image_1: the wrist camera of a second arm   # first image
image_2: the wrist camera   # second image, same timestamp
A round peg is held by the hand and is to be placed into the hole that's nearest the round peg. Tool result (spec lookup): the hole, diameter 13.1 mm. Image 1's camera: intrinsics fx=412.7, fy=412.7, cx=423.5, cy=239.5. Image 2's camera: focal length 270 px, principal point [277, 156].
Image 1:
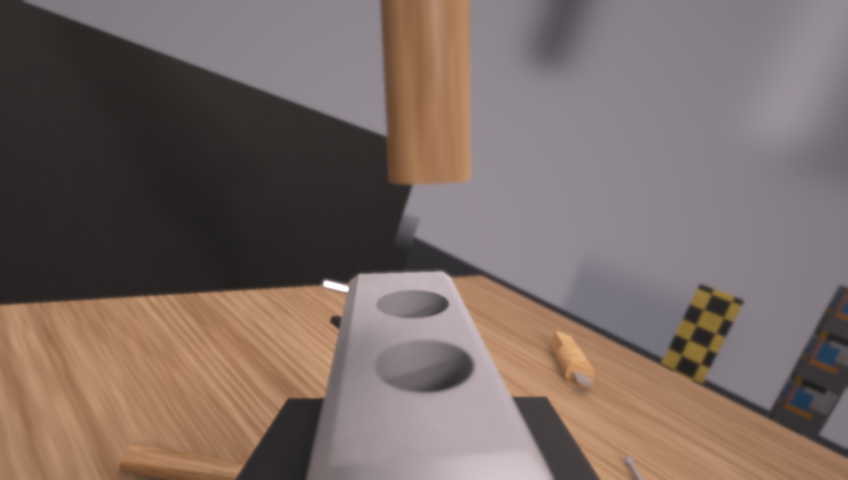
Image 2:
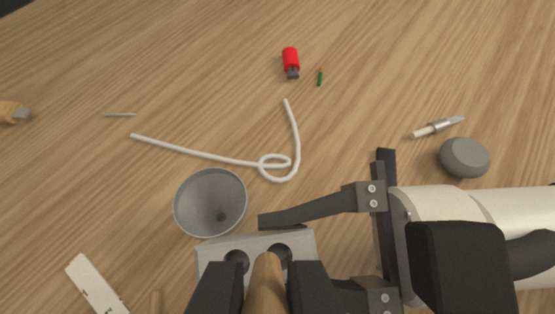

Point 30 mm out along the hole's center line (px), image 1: [424, 127]
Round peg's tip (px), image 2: [267, 265]
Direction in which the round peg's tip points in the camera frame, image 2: [-0.03, 0.16, 0.99]
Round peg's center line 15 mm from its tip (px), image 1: [426, 58]
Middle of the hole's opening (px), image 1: [424, 363]
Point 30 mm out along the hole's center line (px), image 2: [282, 270]
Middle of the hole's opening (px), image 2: [279, 256]
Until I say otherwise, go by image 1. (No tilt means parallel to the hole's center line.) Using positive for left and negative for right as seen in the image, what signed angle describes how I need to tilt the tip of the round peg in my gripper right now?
1.8°
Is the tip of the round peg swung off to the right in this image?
Yes.
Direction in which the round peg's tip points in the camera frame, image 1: [0.03, 0.97, 0.22]
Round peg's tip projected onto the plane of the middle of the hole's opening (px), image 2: [267, 255]
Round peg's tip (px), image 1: [429, 180]
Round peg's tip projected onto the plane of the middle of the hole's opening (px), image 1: [429, 342]
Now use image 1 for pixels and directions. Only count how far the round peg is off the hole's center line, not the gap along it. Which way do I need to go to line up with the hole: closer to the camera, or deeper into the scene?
Closer to the camera.
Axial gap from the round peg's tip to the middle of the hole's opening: 23.4 mm
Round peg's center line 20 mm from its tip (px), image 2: [266, 280]
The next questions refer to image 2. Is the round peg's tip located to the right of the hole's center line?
No
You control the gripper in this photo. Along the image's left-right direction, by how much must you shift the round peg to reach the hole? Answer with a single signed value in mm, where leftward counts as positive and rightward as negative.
-5.7 mm
